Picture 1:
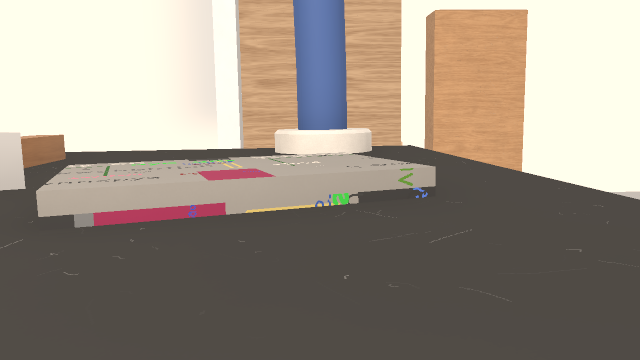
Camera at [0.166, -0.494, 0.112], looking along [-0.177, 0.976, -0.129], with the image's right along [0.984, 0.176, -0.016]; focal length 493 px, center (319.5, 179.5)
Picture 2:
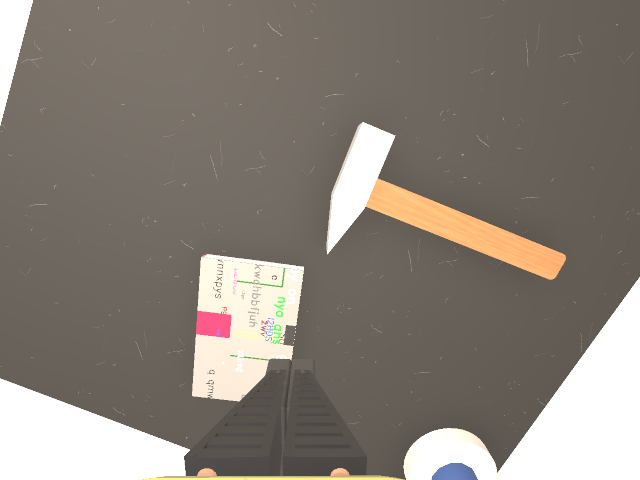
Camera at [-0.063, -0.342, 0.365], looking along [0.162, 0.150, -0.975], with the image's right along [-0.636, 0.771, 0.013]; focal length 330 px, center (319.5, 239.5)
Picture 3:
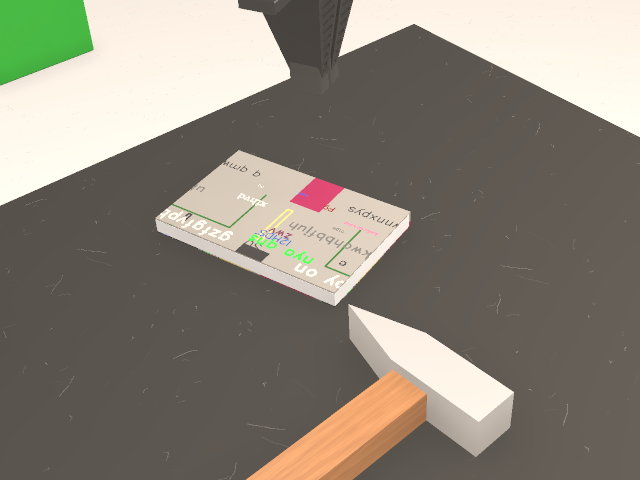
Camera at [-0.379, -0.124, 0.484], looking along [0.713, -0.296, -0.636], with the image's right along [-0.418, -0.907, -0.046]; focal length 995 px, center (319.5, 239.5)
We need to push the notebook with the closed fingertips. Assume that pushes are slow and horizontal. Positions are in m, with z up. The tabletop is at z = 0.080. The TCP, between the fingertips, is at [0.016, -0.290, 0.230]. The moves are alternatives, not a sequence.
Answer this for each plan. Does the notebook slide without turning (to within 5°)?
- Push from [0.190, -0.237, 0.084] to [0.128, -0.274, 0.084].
Yes.
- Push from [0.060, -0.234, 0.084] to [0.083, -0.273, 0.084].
Yes.
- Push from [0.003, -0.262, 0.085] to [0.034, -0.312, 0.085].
No.
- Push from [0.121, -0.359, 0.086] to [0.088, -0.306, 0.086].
No.
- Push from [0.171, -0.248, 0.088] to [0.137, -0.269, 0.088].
Yes.
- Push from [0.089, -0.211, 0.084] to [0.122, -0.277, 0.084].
No.
